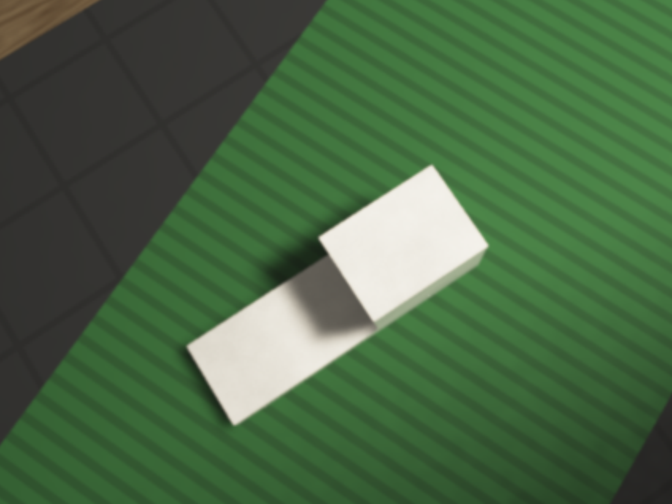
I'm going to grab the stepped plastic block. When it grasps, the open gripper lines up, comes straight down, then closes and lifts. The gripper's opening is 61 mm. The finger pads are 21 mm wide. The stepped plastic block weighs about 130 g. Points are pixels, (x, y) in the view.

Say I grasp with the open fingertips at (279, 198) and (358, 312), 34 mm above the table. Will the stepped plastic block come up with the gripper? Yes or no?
No
